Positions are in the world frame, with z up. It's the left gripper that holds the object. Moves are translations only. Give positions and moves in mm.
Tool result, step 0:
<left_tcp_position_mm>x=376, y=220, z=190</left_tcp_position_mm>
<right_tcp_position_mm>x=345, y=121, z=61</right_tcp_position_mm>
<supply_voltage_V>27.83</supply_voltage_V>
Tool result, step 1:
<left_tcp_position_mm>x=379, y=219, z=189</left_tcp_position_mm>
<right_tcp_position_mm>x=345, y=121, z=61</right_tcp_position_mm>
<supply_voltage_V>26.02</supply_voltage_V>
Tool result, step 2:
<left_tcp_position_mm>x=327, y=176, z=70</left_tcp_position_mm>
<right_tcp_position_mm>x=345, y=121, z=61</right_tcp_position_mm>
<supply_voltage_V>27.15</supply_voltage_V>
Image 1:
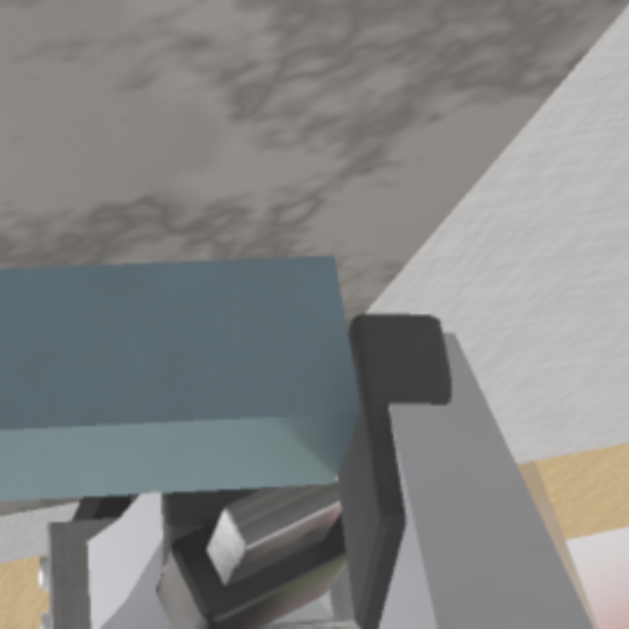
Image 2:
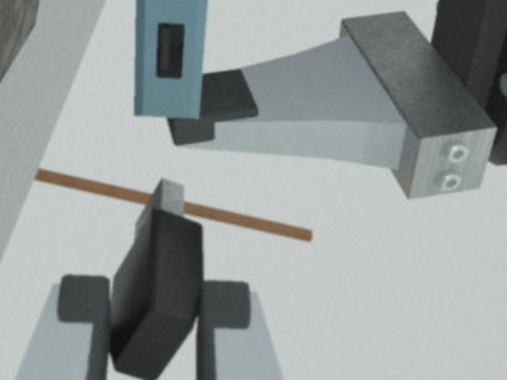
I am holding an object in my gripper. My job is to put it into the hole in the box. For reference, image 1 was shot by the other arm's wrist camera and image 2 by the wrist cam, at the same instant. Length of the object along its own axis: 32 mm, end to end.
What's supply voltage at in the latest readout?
27.15 V

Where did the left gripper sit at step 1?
x=379, y=219, z=189
